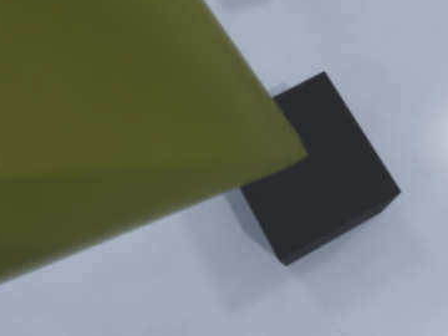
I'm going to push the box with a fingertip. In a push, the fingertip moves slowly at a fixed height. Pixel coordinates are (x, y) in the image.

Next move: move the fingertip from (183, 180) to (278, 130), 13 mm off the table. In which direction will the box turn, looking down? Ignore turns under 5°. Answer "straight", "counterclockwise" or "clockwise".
clockwise
